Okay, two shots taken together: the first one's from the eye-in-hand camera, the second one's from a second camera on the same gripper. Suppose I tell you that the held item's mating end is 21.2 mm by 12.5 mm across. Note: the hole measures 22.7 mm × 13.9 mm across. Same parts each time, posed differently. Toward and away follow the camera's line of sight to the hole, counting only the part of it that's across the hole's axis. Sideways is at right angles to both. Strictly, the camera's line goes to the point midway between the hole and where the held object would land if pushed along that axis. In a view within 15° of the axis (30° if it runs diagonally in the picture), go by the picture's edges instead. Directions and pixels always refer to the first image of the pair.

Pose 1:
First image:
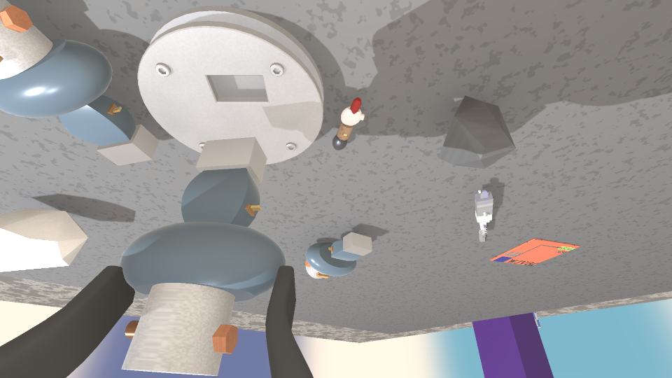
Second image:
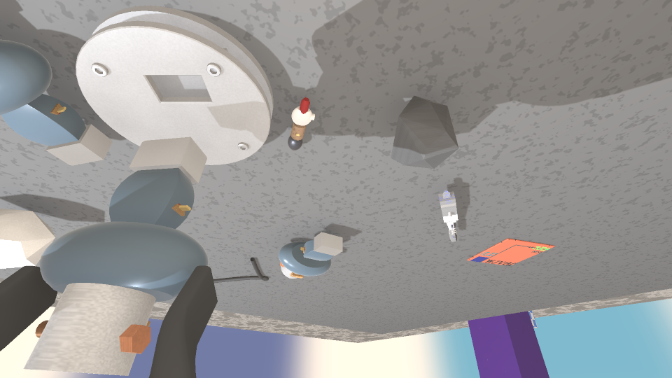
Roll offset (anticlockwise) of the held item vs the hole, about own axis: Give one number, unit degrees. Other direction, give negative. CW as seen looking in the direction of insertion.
10
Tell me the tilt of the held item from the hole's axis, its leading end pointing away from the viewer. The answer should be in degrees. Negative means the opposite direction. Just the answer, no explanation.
-1
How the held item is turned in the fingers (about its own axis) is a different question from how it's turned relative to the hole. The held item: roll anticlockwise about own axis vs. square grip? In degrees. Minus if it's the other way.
10
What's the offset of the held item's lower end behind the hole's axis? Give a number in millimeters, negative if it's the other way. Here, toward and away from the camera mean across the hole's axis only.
8.4
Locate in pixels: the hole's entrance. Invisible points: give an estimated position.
(238, 89)
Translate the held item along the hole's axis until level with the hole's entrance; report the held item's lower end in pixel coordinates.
(246, 107)

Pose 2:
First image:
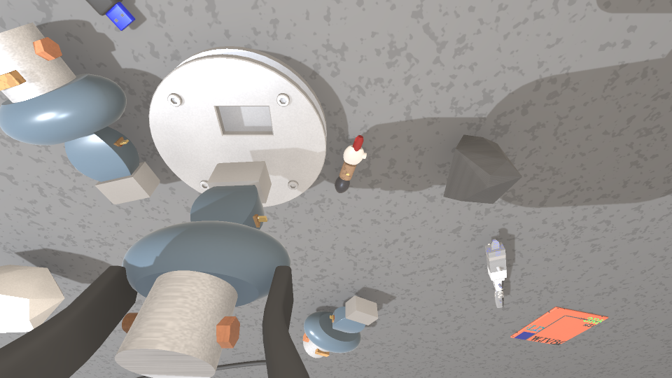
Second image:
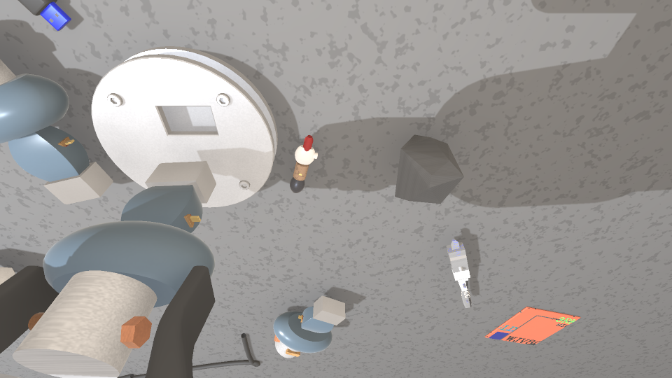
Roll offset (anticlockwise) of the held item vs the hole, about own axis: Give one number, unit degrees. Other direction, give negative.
5
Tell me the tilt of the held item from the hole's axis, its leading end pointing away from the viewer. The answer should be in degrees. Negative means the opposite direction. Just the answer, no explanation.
-2
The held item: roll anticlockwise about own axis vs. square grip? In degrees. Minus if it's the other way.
5
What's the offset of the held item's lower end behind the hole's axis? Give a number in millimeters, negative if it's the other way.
15.8
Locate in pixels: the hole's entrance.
(244, 121)
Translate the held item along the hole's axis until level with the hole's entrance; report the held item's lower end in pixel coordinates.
(251, 155)
